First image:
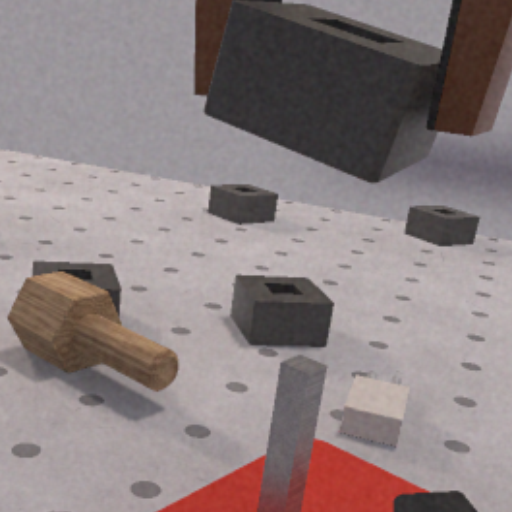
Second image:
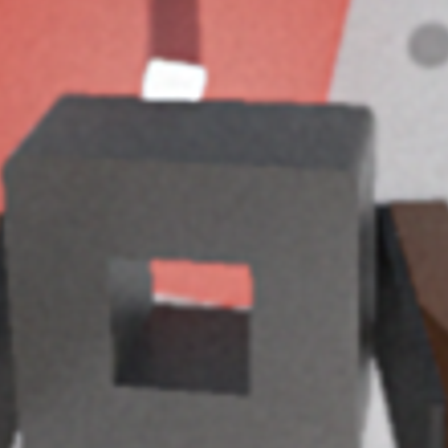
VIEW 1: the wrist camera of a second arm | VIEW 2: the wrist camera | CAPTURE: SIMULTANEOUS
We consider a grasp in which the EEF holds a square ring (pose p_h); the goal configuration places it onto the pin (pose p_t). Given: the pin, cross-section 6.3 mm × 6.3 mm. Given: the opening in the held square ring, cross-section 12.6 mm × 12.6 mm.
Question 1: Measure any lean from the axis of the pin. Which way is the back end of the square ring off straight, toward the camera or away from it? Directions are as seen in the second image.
Toward the camera, by 3.1°.

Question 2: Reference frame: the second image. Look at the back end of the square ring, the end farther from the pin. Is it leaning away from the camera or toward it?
Toward it

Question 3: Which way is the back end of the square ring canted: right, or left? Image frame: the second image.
It's canted left.

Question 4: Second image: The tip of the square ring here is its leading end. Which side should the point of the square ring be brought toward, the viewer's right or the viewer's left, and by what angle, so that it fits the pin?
The viewer's left, 11.6°

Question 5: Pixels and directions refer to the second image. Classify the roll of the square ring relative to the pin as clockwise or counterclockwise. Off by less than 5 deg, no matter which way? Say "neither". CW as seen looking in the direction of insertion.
counterclockwise

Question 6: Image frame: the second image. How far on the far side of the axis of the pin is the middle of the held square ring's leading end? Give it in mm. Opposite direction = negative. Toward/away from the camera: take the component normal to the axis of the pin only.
1

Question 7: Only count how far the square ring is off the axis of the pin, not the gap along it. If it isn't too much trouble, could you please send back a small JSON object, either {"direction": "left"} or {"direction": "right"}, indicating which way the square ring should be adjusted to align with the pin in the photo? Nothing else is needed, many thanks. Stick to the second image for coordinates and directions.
{"direction": "left"}

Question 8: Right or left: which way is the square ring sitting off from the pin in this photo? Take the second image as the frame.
right
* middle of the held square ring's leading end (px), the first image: (320, 136)
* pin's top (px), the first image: (304, 363)
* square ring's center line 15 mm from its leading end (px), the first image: (350, 47)
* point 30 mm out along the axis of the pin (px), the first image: (330, 206)
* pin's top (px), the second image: (172, 90)
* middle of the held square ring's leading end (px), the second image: (215, 247)
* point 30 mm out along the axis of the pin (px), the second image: (172, 194)
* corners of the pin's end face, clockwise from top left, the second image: (151, 62), (202, 71), (193, 118), (142, 109)
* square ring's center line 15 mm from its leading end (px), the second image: (185, 314)
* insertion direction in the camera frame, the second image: [0.01, -0.36, 0.93]
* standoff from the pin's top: 41 mm
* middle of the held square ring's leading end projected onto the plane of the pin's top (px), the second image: (206, 93)
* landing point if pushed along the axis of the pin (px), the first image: (284, 356)

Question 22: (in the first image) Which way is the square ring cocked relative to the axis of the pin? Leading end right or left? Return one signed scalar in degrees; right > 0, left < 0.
-9.9

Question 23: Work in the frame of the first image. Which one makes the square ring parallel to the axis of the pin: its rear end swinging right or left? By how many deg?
left, 9.9 deg

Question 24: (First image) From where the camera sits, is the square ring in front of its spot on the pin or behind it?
behind

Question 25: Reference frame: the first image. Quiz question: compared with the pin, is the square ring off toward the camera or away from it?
Away from it
